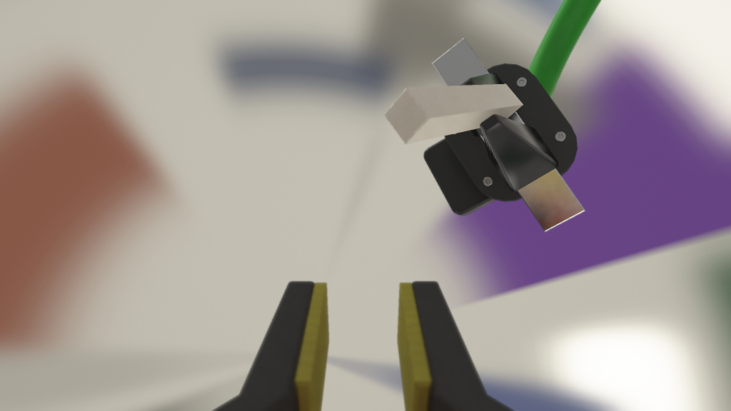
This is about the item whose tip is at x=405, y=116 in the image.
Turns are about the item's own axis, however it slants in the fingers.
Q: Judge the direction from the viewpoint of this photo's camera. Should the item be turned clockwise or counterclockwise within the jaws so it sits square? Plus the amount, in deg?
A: 4° clockwise
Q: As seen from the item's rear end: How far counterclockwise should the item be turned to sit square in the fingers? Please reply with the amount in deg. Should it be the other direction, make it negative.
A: 4
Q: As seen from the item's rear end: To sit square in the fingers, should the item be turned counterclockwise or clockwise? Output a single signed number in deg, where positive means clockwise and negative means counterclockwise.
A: -4
